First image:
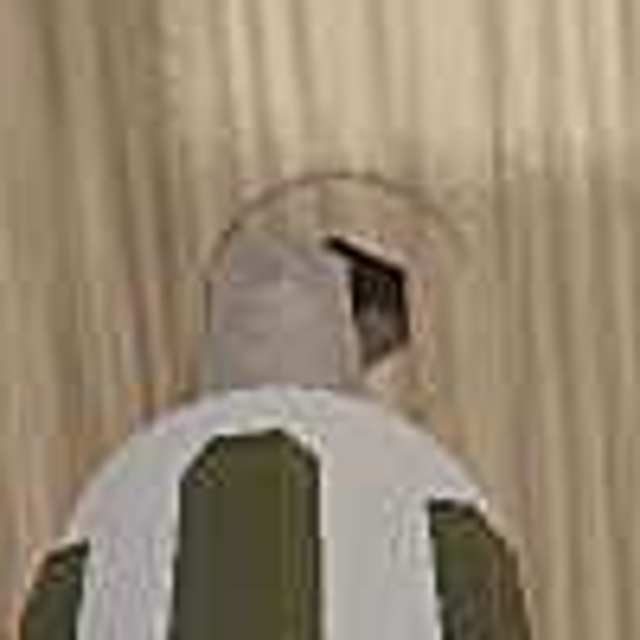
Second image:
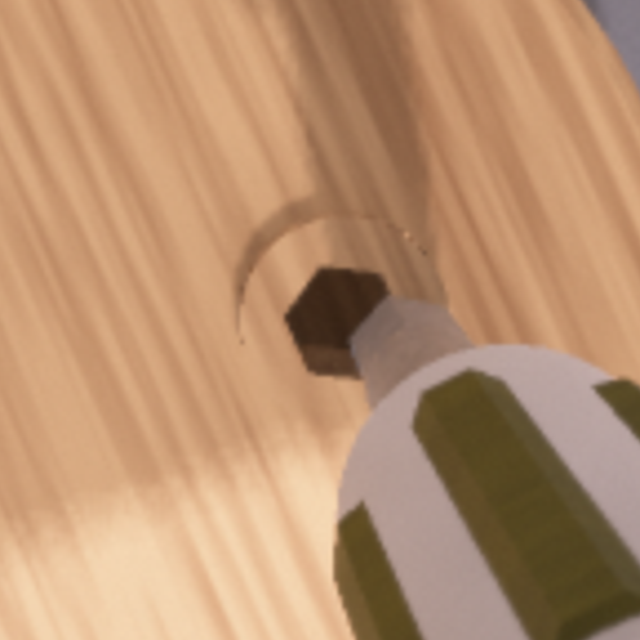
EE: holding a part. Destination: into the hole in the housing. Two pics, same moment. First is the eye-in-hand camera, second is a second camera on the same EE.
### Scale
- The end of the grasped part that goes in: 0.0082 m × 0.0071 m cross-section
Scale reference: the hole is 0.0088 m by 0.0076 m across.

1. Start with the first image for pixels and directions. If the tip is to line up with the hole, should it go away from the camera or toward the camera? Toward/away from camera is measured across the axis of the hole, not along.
Away

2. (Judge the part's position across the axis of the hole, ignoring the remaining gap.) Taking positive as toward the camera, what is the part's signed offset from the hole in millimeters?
+2.5 mm

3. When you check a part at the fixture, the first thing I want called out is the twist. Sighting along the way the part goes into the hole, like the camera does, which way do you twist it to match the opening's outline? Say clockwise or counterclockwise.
counterclockwise

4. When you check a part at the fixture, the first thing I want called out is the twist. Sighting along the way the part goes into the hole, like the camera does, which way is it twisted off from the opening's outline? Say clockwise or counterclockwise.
clockwise
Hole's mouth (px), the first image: [339, 311]
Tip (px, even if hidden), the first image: [281, 292]
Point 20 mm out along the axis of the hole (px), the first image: [351, 460]
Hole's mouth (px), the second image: [345, 323]
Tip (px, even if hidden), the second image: [405, 349]
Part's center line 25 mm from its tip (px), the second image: [468, 452]
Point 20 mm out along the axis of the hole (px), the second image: [379, 391]
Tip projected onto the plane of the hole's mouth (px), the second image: [399, 340]
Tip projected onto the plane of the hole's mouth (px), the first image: [280, 272]
